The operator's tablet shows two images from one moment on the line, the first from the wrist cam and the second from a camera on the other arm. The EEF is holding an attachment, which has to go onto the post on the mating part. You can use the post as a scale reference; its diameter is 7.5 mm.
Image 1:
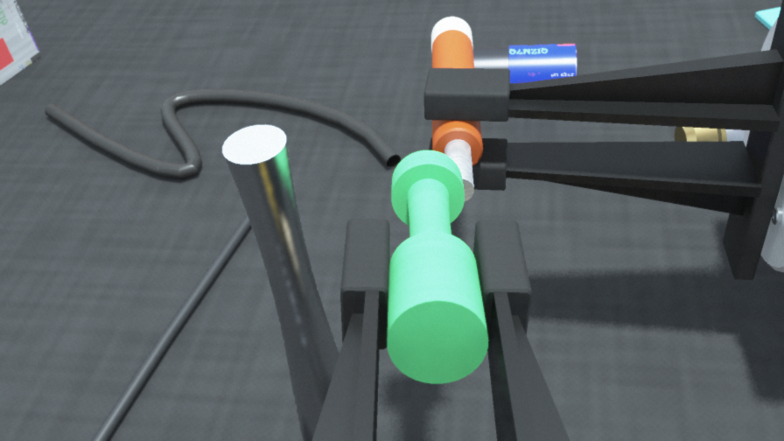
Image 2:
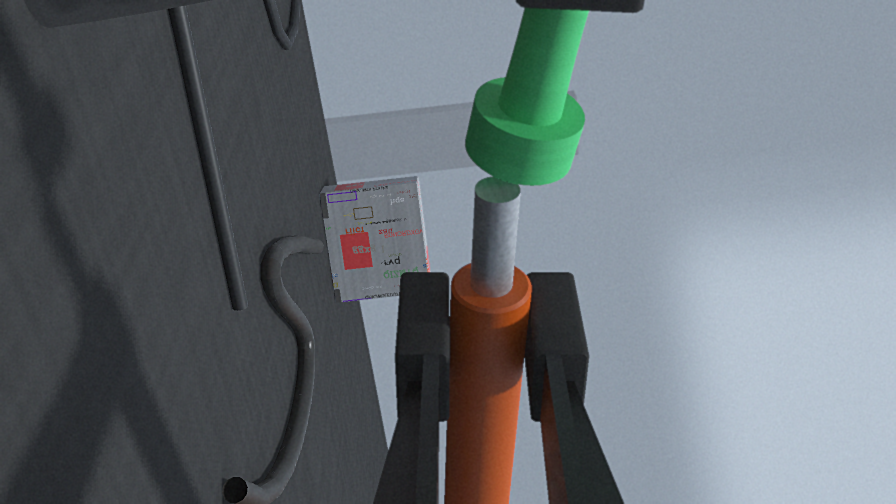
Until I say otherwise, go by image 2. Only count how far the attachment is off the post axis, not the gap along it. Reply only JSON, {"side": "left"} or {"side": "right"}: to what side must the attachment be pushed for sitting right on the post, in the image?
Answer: {"side": "left"}
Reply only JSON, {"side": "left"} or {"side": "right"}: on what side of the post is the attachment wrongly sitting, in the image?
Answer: {"side": "right"}
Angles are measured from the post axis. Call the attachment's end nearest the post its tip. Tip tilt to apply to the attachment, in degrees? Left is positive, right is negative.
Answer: -9°
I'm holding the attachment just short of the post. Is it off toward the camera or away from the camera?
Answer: It's off away from the camera.
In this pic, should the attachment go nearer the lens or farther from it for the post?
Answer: Nearer
